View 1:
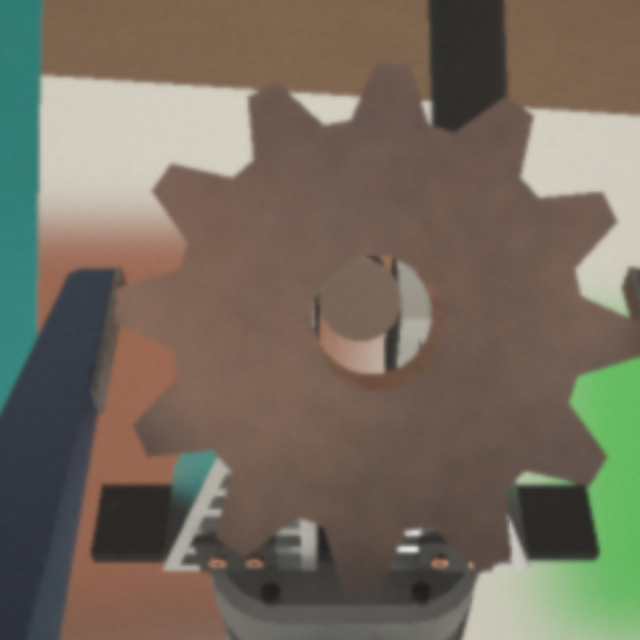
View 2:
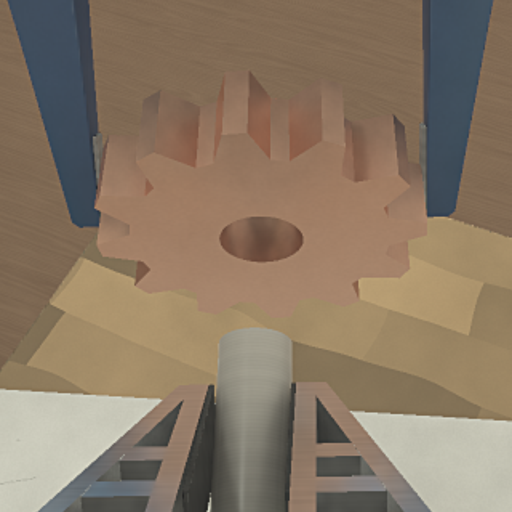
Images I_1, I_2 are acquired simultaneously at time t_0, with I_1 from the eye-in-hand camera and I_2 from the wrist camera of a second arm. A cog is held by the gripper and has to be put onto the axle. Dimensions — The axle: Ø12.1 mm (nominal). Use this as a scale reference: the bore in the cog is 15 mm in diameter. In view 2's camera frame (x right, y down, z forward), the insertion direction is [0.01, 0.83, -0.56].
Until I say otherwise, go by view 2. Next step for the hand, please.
It's lined up and straight, so slide it straight on.
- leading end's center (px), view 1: [371, 313]
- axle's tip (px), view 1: [360, 300]
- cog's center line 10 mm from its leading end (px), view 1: [376, 320]
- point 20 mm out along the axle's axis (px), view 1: [367, 310]
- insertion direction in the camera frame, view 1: [-0.01, 0.07, 1.00]
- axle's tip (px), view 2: [255, 344]
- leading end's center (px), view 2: [261, 240]
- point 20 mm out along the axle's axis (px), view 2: [258, 242]
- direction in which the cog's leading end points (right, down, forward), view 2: [0.02, 0.82, -0.57]
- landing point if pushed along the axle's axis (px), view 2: [259, 343]
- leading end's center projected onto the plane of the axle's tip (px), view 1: [364, 302]
